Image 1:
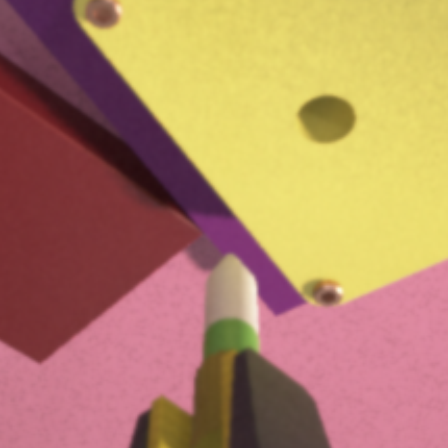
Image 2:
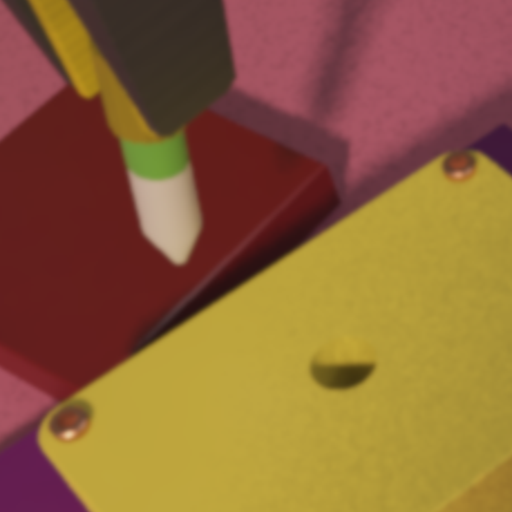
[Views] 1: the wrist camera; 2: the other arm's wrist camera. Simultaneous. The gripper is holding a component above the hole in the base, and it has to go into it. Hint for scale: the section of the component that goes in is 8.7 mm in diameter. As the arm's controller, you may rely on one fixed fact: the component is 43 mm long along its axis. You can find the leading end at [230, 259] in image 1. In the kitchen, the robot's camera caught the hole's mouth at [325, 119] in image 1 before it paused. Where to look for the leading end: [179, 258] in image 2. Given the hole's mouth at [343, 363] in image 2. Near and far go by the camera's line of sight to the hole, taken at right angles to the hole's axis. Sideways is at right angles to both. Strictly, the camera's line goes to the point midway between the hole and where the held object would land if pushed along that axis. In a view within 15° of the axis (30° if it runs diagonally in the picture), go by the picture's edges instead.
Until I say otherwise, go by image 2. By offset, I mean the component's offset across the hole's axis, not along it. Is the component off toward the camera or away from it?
away

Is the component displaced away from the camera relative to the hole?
Yes

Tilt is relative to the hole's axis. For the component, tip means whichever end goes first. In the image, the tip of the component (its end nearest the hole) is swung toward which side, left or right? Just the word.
left

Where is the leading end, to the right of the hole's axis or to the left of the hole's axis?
Left

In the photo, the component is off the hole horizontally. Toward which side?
The left side
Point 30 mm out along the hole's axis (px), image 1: [349, 241]
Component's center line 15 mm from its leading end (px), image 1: [230, 314]
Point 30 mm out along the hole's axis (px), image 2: [290, 238]
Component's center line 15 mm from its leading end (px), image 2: [164, 190]
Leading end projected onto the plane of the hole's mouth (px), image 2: [204, 305]
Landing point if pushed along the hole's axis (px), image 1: [229, 212]
